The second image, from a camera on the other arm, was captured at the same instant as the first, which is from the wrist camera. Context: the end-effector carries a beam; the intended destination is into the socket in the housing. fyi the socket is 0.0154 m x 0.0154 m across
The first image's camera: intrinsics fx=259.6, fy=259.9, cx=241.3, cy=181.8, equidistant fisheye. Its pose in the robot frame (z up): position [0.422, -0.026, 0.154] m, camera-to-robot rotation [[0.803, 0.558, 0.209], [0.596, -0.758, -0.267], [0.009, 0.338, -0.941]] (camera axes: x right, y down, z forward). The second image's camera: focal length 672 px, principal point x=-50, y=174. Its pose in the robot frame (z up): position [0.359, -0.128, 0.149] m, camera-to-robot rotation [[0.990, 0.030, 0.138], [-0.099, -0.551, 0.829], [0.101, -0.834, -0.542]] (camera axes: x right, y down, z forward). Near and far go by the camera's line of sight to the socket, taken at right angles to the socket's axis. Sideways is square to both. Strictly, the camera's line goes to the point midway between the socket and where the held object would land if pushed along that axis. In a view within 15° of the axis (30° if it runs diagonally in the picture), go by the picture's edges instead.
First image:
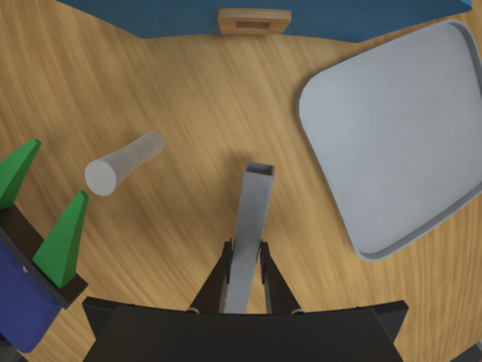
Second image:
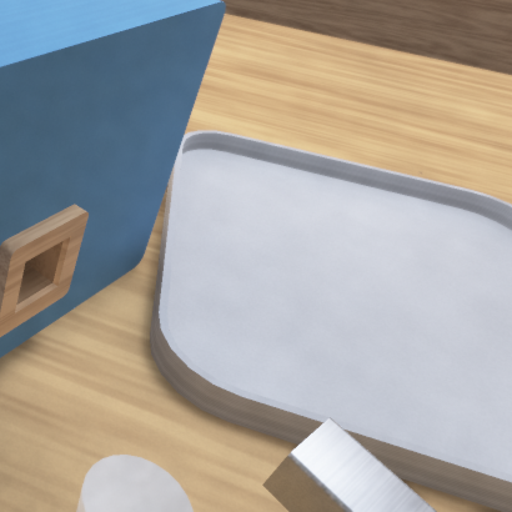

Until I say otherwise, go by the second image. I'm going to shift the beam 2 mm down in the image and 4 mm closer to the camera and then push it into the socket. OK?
Not yet. Tilt the beam's rear end 9° up in the image, pivoting on its tip. Roll it 8° clockwise, as seen from its rear end. Then make that move, and push it straight in.
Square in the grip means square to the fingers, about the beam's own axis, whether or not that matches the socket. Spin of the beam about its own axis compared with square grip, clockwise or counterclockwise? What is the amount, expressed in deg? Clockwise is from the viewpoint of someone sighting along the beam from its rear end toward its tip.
Counterclockwise, 7°
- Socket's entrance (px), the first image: x=253, y=26
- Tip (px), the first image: x=259, y=168
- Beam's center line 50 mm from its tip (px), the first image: x=246, y=246
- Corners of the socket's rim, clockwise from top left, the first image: x=235, y=22, x=271, y=23, x=268, y=31, x=236, y=30
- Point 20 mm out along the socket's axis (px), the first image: x=252, y=68
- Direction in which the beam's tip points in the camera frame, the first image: [0.12, -0.89, -0.43]
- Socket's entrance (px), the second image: x=42, y=274
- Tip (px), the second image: x=296, y=451
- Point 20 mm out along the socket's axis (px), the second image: x=103, y=319
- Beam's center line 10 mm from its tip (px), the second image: x=339, y=492
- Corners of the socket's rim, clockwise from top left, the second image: x=27, y=263, x=66, y=241, x=56, y=284, x=18, y=308
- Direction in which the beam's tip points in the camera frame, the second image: [-0.56, -0.58, 0.59]
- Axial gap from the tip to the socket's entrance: 68 mm
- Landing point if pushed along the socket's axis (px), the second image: x=51, y=273
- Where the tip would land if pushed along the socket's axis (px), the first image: x=261, y=27
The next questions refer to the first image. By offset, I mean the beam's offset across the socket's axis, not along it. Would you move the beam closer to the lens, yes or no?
Yes
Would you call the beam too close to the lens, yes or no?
No
